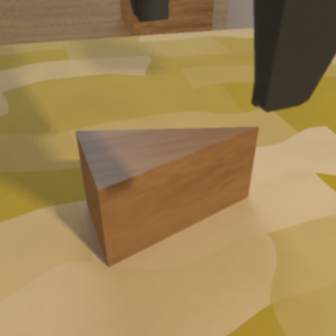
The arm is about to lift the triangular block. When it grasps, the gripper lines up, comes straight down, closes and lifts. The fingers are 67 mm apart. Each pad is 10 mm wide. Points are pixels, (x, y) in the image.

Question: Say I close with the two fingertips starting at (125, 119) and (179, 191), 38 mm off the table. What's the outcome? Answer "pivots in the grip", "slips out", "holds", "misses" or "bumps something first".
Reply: holds
